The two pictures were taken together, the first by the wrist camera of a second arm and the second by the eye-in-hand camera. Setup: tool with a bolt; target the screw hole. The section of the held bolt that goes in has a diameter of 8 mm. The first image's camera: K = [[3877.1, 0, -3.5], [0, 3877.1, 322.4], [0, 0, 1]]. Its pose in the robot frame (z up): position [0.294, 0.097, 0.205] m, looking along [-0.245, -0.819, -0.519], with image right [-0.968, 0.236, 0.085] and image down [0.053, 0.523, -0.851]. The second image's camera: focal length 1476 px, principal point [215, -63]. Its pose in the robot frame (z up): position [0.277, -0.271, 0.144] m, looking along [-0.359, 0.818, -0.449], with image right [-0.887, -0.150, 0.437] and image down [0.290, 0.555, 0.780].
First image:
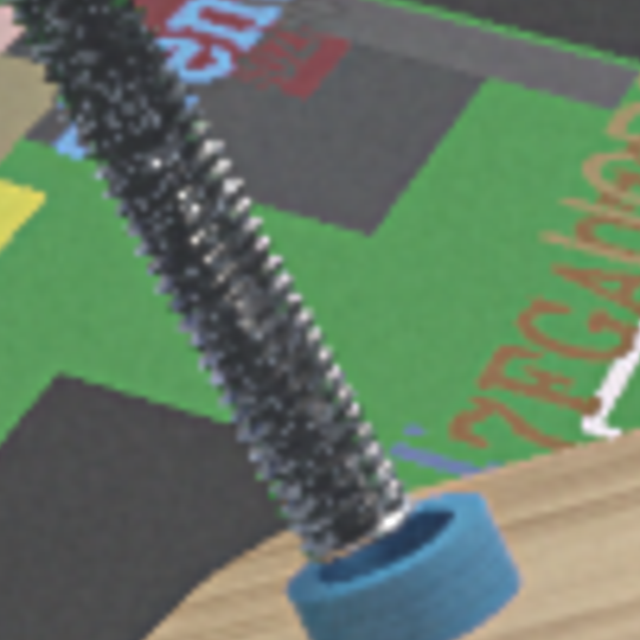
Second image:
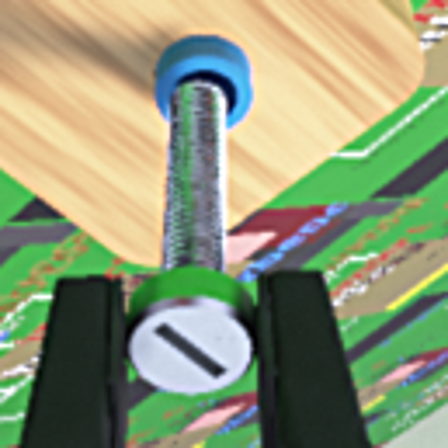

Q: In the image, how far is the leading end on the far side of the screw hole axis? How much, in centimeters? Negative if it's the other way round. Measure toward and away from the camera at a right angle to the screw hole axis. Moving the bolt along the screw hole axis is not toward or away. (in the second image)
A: 0.0
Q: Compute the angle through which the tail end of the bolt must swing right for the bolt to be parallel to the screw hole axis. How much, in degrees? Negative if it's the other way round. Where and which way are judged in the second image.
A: +2
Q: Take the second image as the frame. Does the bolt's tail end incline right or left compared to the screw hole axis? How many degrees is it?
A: left, 2°
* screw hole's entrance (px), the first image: [384, 545]
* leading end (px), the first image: [360, 532]
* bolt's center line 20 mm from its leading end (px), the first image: [210, 257]
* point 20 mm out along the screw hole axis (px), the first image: [245, 266]
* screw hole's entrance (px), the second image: [204, 97]
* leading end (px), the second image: [197, 102]
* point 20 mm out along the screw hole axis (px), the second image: [208, 191]
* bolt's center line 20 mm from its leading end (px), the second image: [195, 197]
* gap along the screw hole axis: 0.1 cm
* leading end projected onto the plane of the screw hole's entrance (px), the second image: [197, 96]
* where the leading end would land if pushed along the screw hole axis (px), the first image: [370, 552]
